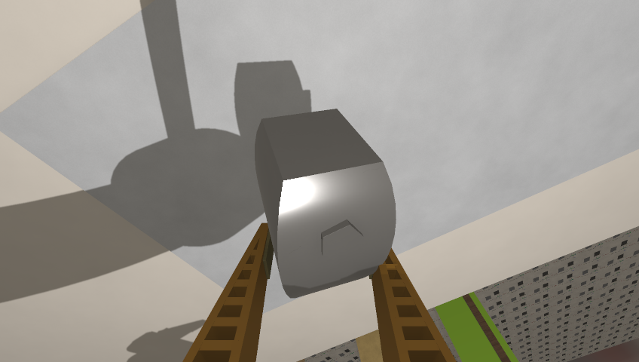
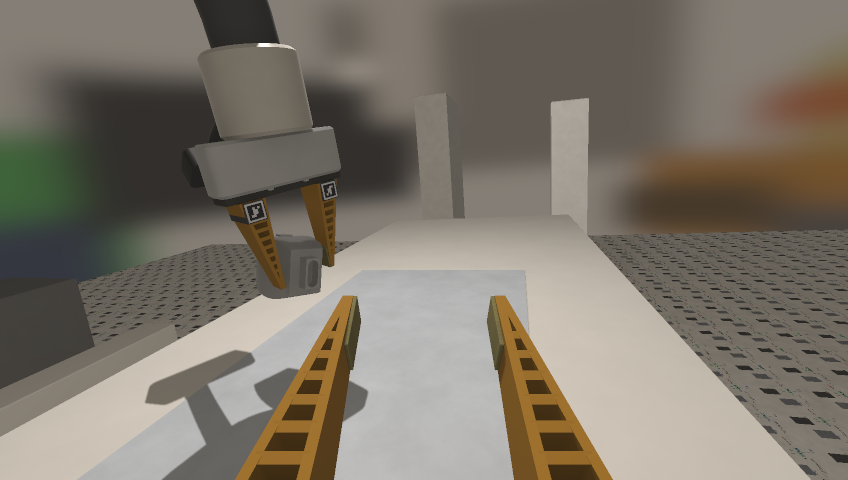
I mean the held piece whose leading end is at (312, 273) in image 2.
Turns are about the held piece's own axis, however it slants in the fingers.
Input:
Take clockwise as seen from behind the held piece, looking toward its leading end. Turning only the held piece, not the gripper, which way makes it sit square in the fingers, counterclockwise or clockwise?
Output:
clockwise
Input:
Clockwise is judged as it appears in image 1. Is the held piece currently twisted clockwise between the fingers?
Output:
no
